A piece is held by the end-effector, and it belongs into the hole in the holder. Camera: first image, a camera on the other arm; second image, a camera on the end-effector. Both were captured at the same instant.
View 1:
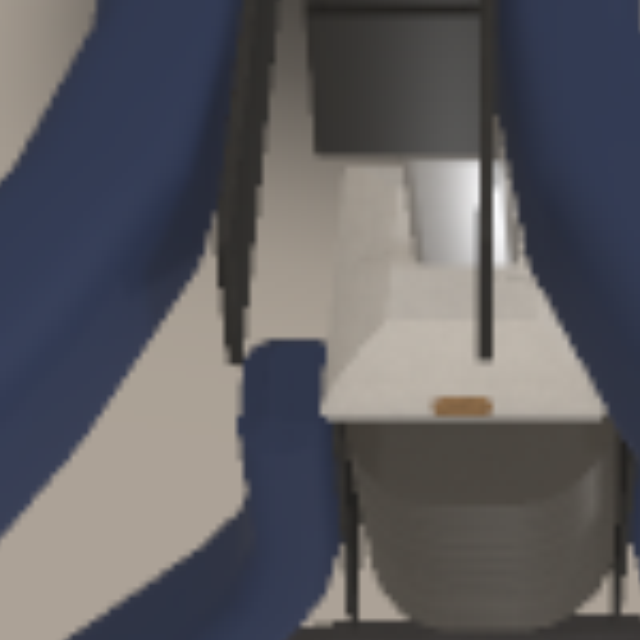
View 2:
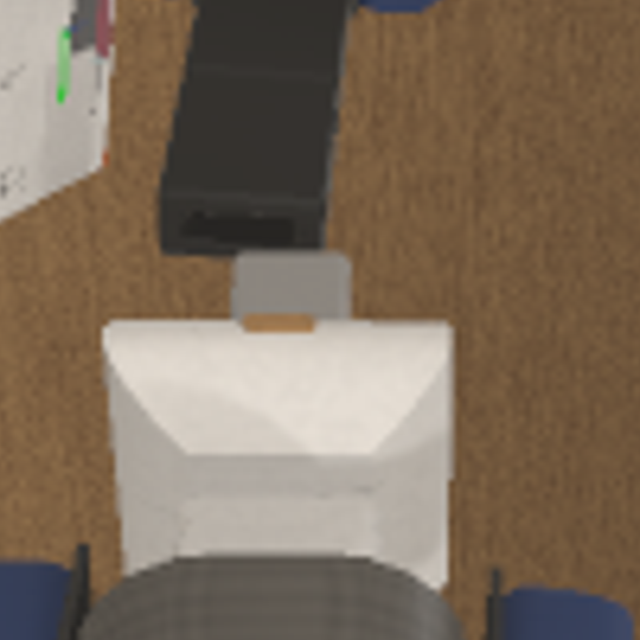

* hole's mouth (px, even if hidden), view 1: (401,126)
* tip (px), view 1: (456,148)
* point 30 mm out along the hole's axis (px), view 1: (410,380)
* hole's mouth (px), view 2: (240,230)
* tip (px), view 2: (292,263)
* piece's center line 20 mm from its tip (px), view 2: (282,492)
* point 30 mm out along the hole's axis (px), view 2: (188,560)
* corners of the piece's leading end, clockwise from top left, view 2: (233,250), (349,252), (349,275), (235,274)
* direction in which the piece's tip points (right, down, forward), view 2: [-0.09, -0.68, 0.73]
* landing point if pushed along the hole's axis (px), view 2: (295,237)
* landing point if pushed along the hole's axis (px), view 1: (456,122)
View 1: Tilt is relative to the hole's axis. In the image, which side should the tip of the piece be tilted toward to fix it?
Right
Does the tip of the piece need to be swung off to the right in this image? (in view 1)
Yes.
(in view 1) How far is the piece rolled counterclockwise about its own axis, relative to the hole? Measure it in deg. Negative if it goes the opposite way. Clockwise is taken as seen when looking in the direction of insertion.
2
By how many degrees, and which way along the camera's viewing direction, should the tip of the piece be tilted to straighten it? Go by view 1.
3° away from the camera
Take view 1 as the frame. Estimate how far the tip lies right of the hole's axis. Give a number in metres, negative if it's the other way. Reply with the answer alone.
0.0032
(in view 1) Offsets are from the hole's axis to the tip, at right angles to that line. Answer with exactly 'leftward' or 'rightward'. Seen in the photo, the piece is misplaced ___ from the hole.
rightward
